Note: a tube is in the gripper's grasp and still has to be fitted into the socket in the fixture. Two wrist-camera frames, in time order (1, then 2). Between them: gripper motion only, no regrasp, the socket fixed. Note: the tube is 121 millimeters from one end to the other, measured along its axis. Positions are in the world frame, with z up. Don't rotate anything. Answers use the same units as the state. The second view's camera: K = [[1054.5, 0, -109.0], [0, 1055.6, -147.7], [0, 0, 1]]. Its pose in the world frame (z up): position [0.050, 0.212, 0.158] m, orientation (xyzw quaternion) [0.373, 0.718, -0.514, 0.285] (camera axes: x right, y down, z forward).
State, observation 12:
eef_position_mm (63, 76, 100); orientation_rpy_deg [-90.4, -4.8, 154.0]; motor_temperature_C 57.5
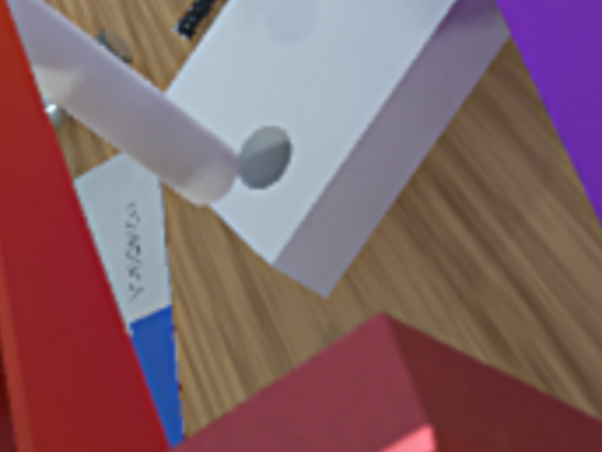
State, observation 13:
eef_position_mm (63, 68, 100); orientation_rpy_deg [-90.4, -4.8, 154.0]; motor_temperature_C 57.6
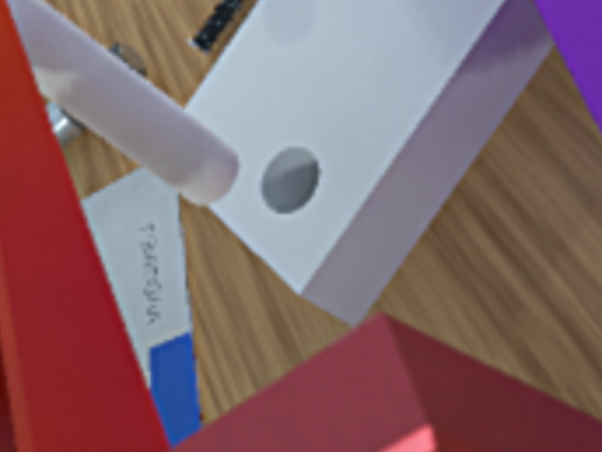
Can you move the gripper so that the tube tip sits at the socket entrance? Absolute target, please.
(57, 63, 81)

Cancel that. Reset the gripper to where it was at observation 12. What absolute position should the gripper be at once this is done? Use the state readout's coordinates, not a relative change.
(63, 76, 100)

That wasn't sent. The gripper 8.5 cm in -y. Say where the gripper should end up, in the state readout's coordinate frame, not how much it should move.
(63, -17, 100)
